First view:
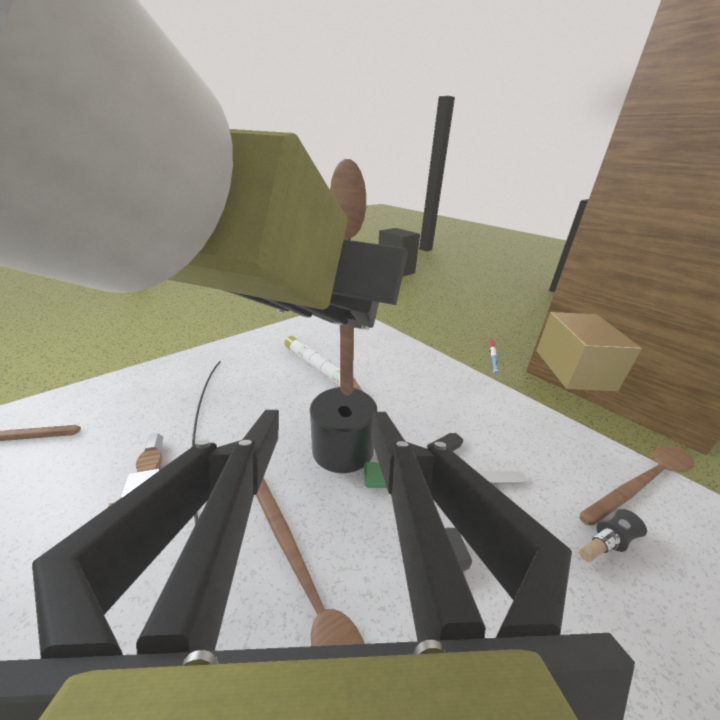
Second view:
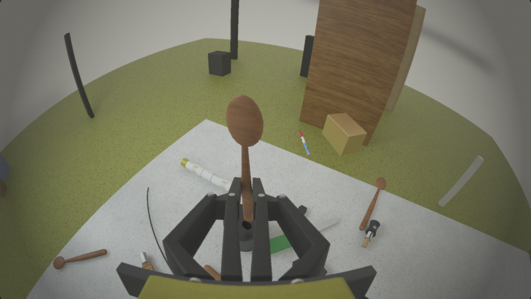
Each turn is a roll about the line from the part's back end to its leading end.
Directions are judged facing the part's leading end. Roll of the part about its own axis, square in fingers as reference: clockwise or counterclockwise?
counterclockwise
